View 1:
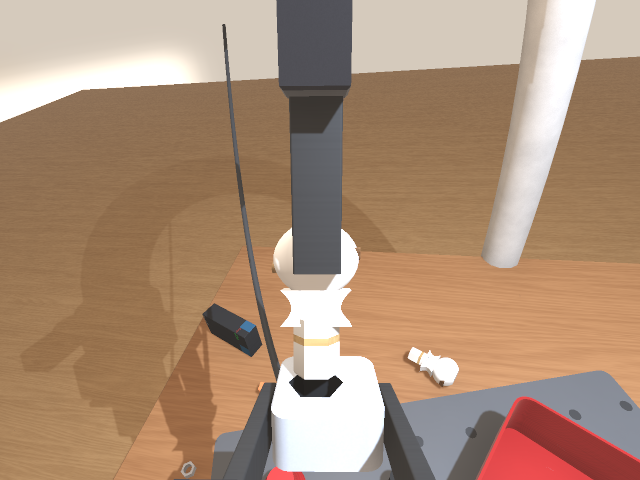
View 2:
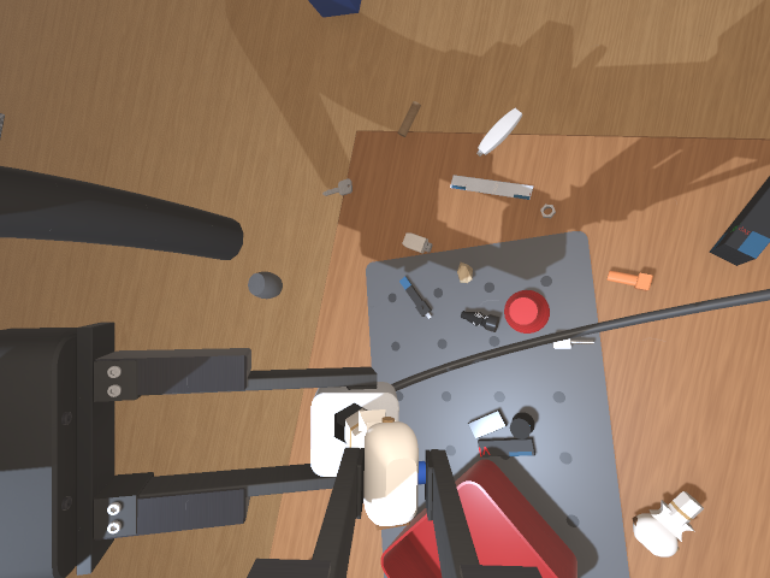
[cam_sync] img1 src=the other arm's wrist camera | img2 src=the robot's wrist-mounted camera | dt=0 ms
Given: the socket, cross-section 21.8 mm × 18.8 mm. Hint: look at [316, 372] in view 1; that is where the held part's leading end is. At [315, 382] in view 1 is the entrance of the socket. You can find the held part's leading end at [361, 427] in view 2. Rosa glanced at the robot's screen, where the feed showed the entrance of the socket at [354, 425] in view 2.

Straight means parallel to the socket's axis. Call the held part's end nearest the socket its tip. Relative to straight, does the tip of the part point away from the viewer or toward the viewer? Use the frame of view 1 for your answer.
toward

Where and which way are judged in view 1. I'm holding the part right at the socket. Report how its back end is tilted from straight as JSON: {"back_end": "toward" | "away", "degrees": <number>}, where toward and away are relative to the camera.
{"back_end": "away", "degrees": 13}

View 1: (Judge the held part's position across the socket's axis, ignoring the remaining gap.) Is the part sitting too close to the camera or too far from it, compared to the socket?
Too far

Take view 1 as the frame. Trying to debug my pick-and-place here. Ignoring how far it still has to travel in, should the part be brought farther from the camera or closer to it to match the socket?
Closer
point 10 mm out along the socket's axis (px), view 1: [315, 358]
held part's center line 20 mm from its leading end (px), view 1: [316, 322]
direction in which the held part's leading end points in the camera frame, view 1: [0.01, 1.00, -0.07]
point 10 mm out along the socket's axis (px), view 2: [353, 433]
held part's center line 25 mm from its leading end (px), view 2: [375, 448]
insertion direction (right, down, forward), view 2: [-0.05, -0.02, 1.00]
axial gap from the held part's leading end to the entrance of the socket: 0.0019 m
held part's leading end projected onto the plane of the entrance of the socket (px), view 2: [361, 426]
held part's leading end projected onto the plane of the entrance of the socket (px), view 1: [316, 377]

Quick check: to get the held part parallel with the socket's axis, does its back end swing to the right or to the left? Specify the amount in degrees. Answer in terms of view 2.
left, 13 degrees
